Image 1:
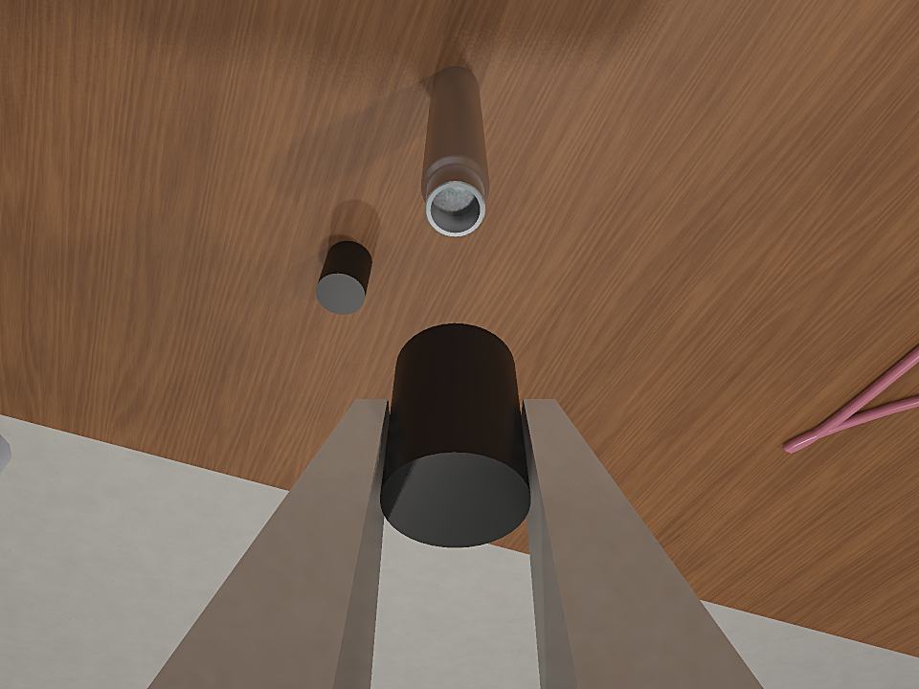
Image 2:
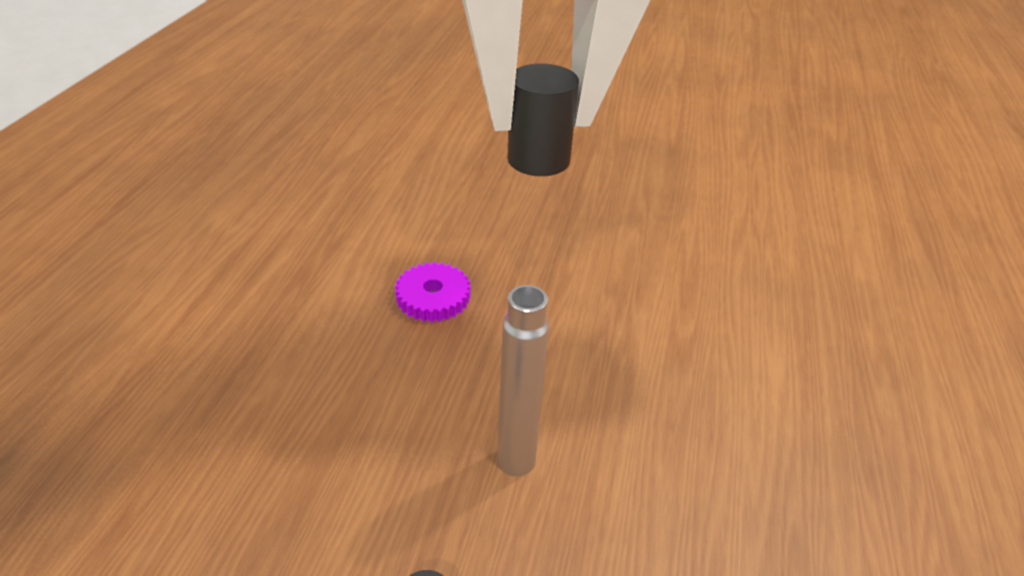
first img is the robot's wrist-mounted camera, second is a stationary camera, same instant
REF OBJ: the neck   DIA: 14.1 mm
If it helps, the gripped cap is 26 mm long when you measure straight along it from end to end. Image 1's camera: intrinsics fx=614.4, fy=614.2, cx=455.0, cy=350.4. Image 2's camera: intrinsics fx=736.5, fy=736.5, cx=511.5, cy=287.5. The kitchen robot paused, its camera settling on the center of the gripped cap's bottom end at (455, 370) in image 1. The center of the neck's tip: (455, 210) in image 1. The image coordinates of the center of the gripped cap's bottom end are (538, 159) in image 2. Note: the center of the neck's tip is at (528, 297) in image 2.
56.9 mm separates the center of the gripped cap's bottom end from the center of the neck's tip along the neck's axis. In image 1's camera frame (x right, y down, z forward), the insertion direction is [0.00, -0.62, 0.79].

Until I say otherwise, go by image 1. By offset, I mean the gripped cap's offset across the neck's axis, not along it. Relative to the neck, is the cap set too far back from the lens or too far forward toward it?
Too far back from the lens, 0.9 mm.
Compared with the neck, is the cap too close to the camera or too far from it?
Too far
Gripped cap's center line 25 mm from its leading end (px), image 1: (455, 494)
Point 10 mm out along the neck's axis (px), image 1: (455, 230)
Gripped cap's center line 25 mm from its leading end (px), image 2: (544, 82)
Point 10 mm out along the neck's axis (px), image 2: (529, 276)
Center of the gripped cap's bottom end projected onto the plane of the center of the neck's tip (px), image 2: (528, 299)
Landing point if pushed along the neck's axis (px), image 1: (455, 213)
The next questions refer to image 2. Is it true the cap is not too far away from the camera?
Yes
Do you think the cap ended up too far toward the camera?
Yes
